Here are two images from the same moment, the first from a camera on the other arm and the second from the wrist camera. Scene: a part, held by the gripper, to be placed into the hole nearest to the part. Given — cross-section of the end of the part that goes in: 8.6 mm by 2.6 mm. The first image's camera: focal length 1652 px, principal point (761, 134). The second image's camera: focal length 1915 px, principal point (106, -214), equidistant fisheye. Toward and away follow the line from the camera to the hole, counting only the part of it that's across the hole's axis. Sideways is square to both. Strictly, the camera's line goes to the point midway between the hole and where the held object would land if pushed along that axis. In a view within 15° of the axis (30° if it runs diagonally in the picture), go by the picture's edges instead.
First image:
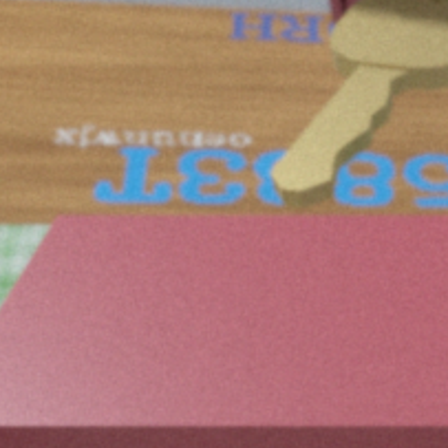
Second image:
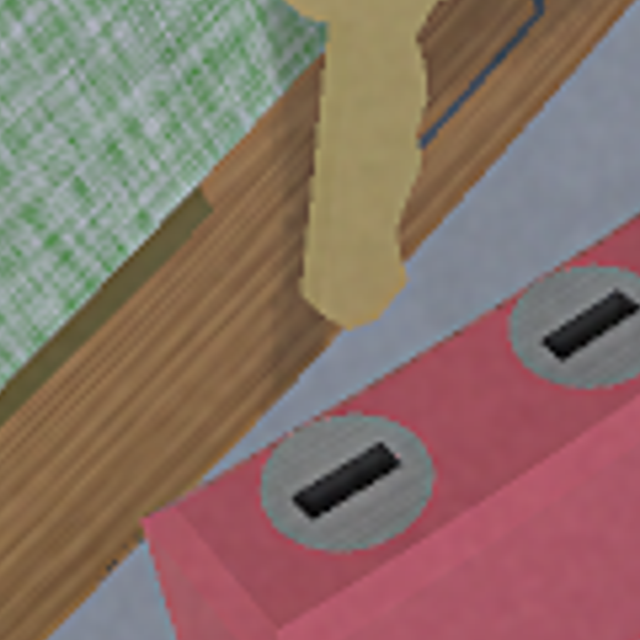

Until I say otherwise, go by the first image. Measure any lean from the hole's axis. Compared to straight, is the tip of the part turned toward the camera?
No
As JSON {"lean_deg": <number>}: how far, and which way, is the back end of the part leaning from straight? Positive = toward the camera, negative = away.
{"lean_deg": 7}
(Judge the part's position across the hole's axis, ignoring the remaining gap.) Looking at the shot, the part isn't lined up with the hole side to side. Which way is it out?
Right
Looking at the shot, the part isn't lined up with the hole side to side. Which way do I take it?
Left
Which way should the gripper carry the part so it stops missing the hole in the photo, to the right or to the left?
It should carry it to the left.
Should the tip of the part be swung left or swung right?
It should be swung right.
